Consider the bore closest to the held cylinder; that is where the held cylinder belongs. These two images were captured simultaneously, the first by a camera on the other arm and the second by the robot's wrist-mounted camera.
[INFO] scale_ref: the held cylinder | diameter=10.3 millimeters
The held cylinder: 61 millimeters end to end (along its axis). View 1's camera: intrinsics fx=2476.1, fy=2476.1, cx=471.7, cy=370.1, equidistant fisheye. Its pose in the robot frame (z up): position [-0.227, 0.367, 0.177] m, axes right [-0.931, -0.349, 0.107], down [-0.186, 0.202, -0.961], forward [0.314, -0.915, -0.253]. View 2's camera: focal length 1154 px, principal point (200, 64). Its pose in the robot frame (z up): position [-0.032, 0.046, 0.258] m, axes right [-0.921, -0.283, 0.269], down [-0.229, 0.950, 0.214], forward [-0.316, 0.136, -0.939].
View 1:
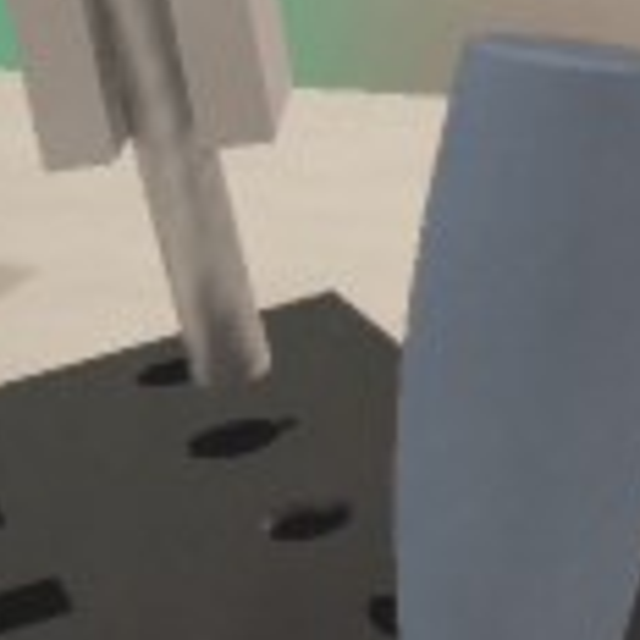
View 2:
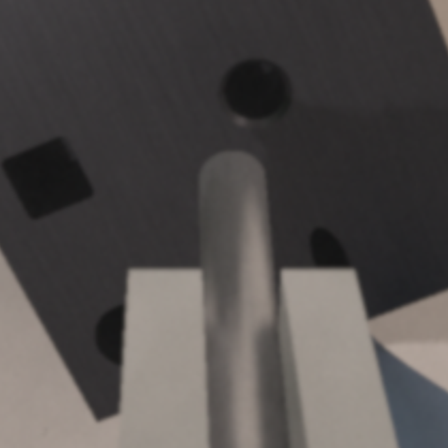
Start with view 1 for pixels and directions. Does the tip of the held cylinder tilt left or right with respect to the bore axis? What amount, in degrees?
Right, 2 deg
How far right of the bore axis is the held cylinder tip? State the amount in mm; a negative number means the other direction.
-5.6
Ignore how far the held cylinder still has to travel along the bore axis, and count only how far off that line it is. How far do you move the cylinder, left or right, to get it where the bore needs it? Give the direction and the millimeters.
5.6 mm right
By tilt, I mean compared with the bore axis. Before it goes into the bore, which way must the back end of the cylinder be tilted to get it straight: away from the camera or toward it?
The back end must be tilted 11° away from the camera.
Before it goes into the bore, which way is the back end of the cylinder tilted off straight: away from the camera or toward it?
The back end is tilted 11° toward the camera.
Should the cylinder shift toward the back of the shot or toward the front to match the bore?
Toward the back
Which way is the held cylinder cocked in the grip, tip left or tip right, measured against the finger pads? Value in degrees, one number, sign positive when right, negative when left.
1
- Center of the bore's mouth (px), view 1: (307, 519)
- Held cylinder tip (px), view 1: (233, 375)
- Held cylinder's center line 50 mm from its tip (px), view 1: (145, 27)
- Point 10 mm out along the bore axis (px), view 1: (293, 451)
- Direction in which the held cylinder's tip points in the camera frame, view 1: [0.17, 0.84, 0.52]
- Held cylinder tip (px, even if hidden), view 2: (231, 173)
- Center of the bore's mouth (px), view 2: (255, 93)
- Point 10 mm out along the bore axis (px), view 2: (258, 115)
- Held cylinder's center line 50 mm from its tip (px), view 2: (244, 419)
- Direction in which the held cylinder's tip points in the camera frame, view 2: [-0.01, -0.51, 0.86]
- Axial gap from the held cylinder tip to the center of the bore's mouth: 23.4 mm
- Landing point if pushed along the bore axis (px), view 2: (227, 116)
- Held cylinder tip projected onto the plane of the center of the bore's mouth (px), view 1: (268, 537)
